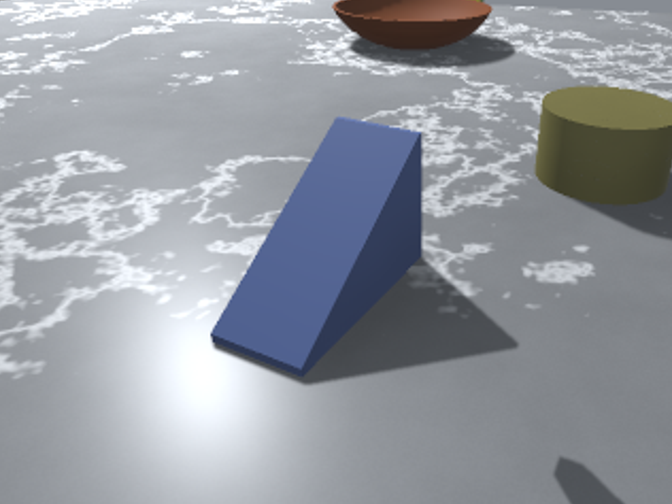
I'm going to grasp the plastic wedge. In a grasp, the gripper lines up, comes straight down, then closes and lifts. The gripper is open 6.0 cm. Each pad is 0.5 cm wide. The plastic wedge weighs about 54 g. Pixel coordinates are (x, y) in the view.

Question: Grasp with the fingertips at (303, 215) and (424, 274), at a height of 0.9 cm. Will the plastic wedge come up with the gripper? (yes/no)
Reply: yes
